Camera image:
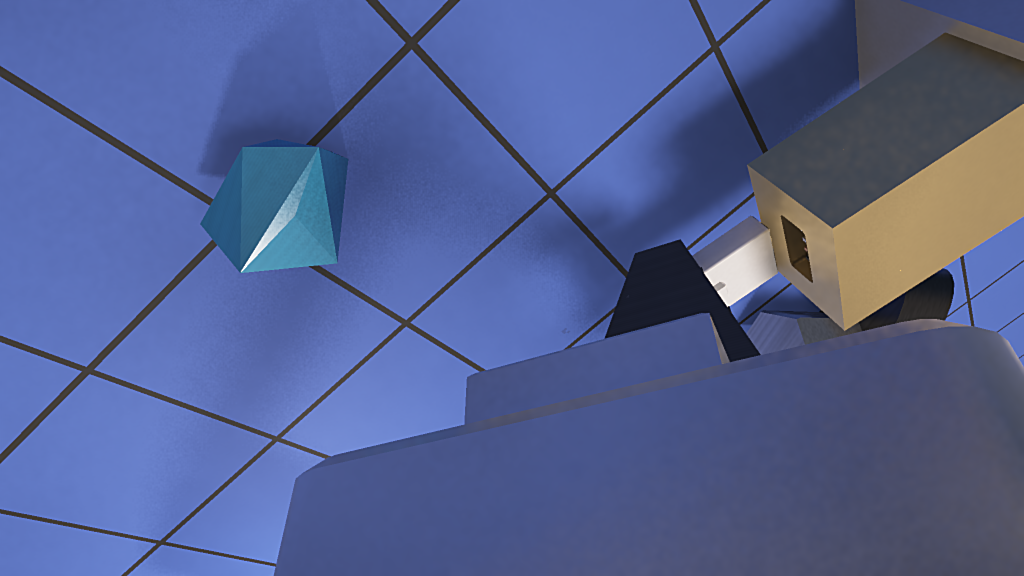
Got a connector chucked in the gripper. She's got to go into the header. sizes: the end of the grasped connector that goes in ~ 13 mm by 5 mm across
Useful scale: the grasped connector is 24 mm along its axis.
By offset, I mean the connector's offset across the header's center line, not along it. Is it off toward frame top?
Yes
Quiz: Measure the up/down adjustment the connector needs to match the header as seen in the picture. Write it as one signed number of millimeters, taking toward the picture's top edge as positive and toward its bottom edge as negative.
-4 mm
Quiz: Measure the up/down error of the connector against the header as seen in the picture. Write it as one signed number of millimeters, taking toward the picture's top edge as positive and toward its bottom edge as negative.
+4 mm
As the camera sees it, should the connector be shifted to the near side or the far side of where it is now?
the near side
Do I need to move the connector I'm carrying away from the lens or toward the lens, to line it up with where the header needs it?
I need to move it toward the lens.
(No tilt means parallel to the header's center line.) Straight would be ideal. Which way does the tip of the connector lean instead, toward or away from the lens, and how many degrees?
Away from the lens, 2°
